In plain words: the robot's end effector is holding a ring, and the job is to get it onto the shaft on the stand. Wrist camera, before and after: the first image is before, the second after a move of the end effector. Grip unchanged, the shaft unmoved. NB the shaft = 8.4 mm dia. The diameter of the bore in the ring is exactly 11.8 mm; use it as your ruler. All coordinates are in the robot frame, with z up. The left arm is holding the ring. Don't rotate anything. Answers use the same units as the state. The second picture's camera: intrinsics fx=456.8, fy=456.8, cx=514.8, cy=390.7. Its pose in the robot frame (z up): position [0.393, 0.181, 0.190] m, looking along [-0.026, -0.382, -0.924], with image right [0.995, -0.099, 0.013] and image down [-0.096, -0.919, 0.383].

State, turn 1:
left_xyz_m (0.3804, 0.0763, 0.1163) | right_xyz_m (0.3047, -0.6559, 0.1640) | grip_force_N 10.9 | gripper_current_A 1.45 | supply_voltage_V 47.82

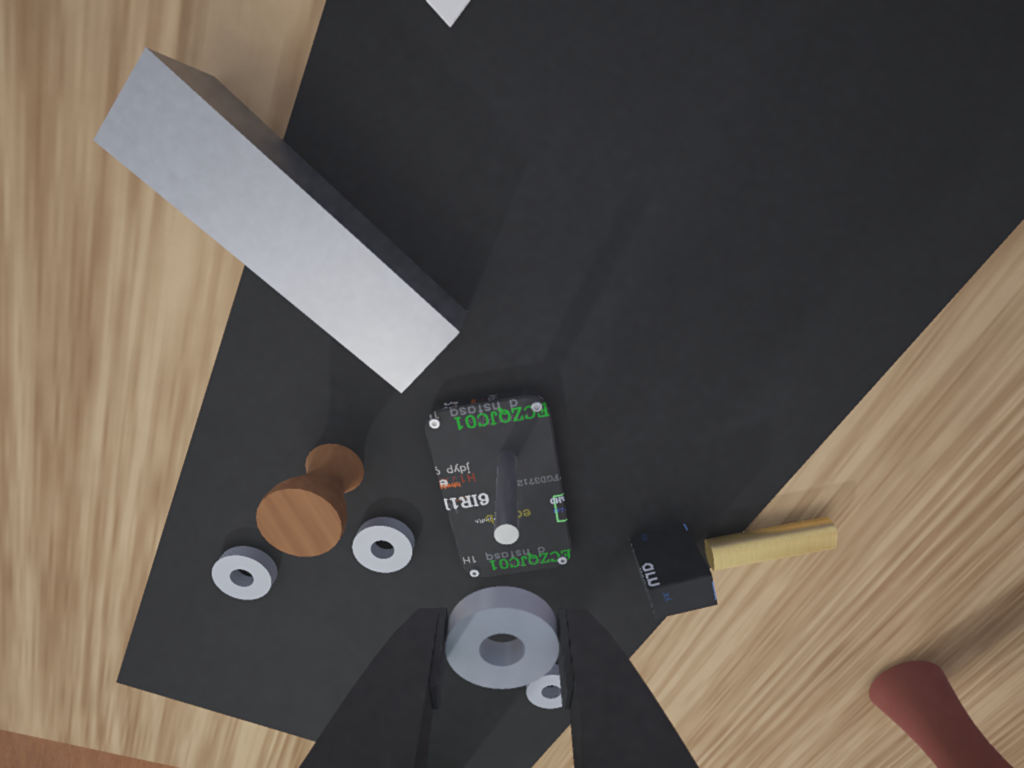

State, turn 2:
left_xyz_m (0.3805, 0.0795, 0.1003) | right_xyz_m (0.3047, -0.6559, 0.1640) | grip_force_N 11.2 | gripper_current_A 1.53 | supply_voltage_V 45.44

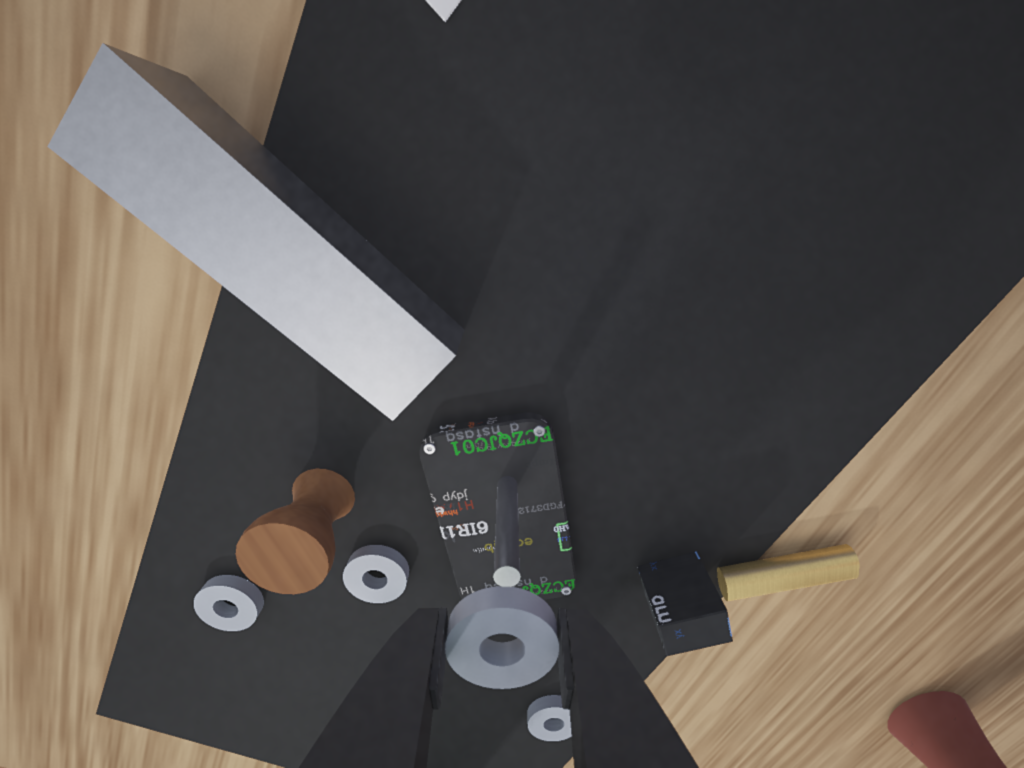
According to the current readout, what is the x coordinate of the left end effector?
0.3805
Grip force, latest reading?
11.2 N
